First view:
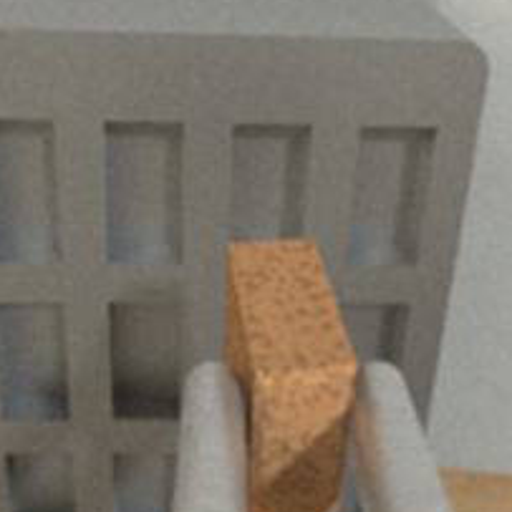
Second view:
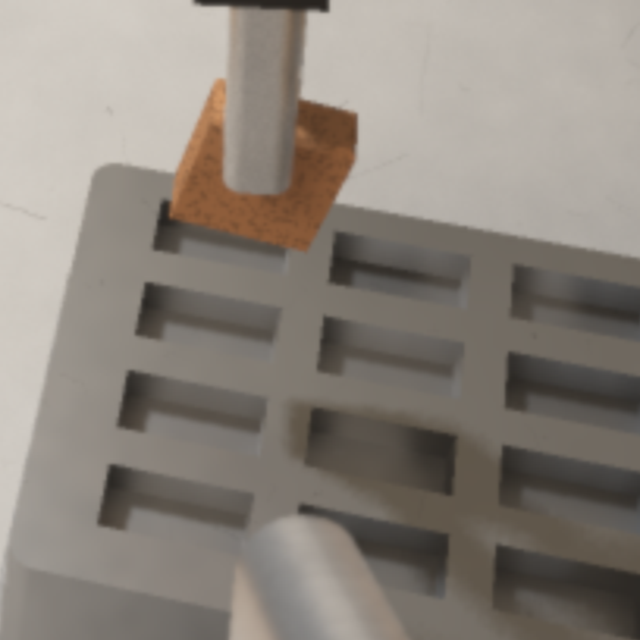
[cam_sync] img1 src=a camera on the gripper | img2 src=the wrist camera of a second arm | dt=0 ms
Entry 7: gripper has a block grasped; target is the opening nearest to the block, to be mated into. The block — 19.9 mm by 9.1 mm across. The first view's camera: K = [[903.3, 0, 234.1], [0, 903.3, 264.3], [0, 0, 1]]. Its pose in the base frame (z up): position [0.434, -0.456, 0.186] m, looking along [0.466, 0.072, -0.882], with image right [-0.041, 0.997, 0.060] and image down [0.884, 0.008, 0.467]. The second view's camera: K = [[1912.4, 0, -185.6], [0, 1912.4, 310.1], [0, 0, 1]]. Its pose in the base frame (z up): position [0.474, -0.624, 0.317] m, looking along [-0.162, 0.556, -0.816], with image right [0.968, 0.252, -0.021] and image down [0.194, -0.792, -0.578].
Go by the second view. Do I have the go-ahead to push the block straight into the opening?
No. Tilt the block's back end 8° left and 5° toward the camera, pivoting on its leading end. Twist it 2° clockwise, as seen from its back end. Move the block 0.0031 m away from the camera. Then slide it straight in.
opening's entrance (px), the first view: (268, 197)
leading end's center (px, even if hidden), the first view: (265, 310)
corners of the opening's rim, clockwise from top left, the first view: (232, 123), (312, 124), (300, 265), (227, 264)
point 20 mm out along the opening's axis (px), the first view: (283, 263)
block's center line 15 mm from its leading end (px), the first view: (289, 406)
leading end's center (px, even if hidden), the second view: (238, 215)
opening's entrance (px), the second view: (208, 321)
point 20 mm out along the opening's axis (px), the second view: (228, 244)
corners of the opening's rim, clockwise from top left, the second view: (145, 281), (281, 307), (273, 363), (134, 335)
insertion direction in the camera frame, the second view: [0.02, 0.58, 0.82]
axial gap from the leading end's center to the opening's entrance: 0.0309 m
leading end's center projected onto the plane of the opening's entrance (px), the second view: (207, 337)
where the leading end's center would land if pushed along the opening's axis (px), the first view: (245, 198)

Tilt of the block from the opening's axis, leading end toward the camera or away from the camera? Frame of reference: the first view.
toward

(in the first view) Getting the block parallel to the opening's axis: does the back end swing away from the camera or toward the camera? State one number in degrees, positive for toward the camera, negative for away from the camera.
+9
